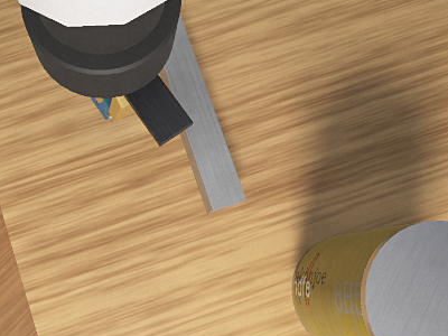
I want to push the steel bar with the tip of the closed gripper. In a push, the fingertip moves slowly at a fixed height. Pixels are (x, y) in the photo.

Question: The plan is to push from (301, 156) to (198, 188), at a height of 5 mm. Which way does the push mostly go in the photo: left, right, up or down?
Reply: left

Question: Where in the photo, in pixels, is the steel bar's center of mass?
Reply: (193, 114)

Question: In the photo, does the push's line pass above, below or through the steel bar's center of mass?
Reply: Below it

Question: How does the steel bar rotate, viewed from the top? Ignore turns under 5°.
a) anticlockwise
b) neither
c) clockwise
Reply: c
